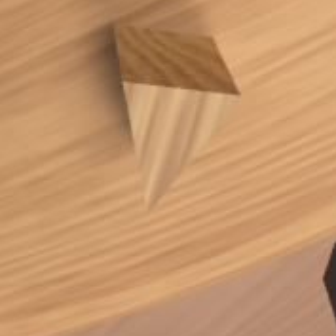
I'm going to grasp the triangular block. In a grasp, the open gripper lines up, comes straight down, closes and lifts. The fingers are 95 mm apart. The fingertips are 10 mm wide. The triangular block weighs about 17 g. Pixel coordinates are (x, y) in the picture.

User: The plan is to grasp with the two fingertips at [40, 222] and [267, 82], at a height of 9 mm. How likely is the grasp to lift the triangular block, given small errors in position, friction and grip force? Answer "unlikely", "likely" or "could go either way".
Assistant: could go either way
